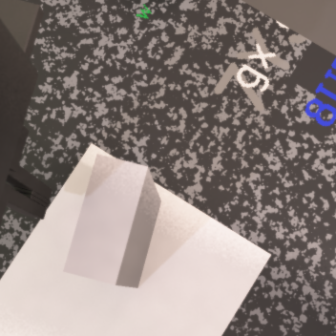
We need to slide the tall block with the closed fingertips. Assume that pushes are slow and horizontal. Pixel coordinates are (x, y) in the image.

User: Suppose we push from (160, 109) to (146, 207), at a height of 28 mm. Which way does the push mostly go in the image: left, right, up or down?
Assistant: down

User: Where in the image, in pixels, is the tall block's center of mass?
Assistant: (120, 230)

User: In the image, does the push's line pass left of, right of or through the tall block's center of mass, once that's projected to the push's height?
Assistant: Right of it

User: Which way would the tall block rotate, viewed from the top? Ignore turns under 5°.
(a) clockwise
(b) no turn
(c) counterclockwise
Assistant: a
